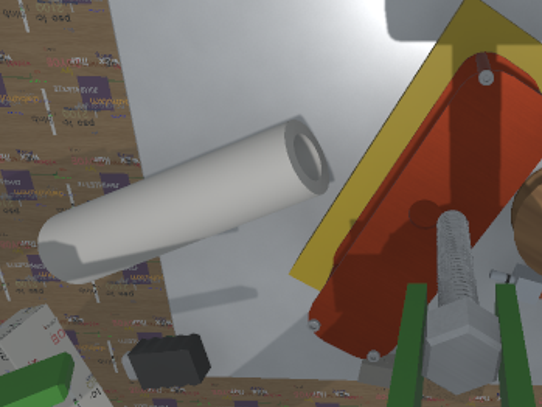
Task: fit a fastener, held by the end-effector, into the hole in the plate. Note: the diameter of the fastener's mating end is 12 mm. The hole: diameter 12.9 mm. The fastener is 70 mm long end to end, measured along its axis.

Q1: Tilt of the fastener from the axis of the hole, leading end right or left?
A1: left

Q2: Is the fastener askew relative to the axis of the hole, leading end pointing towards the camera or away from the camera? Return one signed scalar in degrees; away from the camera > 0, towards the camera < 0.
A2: 0.6

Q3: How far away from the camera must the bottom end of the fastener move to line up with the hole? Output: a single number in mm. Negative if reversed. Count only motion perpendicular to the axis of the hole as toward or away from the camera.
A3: 0

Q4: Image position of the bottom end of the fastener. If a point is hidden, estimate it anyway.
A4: (452, 223)

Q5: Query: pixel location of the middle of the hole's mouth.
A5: (425, 214)

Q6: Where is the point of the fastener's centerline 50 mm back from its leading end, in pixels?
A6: (458, 309)

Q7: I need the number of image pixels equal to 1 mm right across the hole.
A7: 2.6

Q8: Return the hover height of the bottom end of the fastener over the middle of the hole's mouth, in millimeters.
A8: 5 mm

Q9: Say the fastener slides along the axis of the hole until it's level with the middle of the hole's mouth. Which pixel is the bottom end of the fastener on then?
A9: (452, 217)

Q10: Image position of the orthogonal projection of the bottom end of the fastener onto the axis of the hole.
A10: (424, 220)
